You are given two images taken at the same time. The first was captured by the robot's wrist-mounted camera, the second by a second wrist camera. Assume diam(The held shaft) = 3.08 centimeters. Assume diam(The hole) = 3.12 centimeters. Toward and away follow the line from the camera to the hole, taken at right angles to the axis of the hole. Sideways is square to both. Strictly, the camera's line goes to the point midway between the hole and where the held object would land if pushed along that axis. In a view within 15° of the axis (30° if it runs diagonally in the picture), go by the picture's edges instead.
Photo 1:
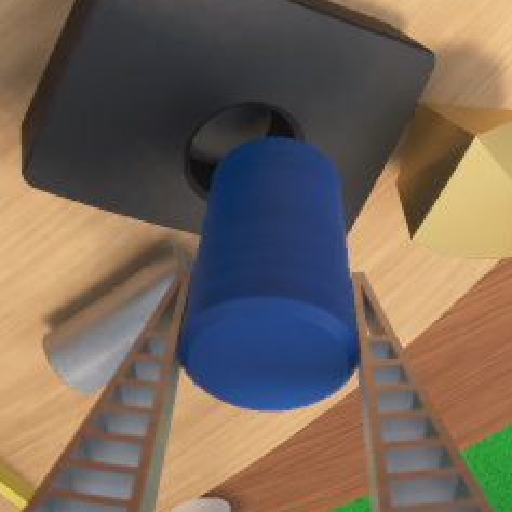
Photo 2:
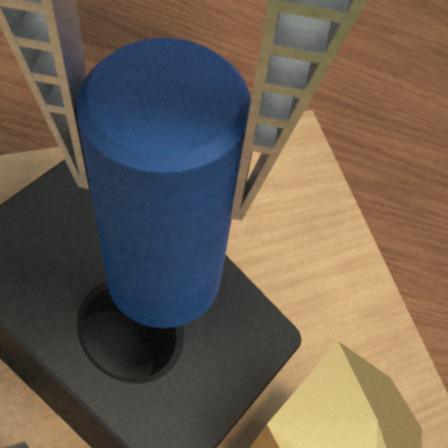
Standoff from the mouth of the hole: 25 mm
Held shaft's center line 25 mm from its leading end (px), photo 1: (273, 245)
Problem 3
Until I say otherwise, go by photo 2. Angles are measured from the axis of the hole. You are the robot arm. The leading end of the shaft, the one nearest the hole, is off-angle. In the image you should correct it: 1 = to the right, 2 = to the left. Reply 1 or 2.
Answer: 2
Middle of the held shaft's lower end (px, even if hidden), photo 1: (275, 186)
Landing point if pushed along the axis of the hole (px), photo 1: (245, 141)
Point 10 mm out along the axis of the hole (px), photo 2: (142, 317)
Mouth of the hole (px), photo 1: (245, 157)
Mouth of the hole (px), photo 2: (132, 329)
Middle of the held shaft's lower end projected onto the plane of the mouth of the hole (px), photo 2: (136, 314)
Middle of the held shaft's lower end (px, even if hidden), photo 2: (163, 280)
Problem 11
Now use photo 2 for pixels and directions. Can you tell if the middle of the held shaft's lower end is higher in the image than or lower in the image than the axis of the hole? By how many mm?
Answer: 5 mm higher
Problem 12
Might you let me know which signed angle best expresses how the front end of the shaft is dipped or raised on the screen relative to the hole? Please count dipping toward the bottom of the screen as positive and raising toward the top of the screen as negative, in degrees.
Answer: +5.1°
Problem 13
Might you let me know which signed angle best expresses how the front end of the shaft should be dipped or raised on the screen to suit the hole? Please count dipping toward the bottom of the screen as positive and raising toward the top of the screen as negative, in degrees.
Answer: -5.1°
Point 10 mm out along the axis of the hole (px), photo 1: (256, 174)
